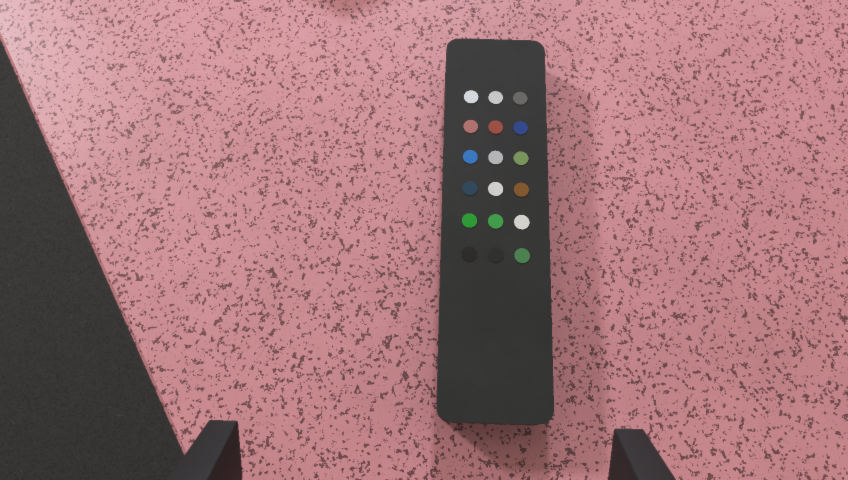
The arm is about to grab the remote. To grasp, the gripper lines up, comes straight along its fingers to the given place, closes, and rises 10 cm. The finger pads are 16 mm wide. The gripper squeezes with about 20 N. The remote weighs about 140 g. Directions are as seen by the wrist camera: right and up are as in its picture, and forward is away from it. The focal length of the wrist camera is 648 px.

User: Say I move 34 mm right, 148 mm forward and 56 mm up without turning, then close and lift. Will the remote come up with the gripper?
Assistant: Yes
